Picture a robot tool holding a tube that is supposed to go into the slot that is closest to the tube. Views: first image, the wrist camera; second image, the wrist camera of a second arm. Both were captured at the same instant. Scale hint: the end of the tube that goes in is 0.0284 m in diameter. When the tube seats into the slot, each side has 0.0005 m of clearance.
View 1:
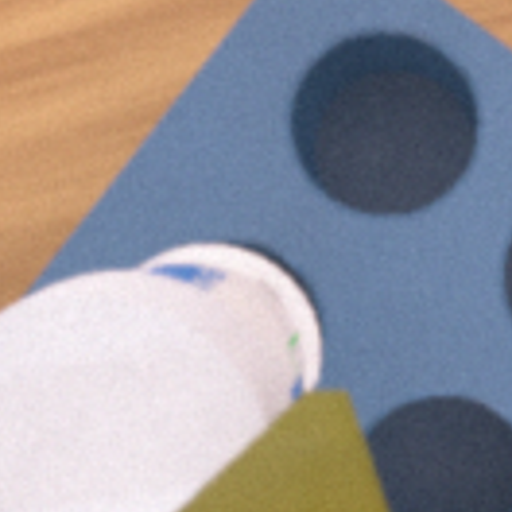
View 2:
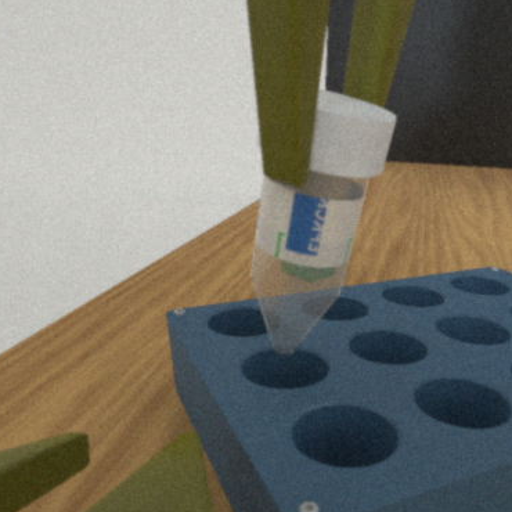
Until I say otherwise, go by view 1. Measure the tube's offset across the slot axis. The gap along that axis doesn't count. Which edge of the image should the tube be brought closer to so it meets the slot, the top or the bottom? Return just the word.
bottom

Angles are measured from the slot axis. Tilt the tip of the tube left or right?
Left

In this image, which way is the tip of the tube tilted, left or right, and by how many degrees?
Right, 2 degrees

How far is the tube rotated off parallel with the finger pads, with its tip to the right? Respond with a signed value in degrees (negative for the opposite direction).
-4

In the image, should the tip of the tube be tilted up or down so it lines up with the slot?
down

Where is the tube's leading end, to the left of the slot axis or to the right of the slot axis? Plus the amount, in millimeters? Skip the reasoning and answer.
right, 4.3 mm

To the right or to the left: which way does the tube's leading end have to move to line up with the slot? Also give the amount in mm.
left, 4.3 mm
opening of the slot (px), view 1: [225, 335]
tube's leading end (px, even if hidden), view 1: [250, 312]
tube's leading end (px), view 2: [283, 348]
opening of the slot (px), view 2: [285, 365]
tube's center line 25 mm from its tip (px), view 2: [295, 282]
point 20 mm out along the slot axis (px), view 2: [285, 309]
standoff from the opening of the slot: 3.7 mm
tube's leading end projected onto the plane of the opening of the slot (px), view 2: [283, 357]
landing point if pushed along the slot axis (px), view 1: [254, 312]

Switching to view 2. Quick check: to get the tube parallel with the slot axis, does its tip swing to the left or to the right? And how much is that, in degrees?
right, 9°

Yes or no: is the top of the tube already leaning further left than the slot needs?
no
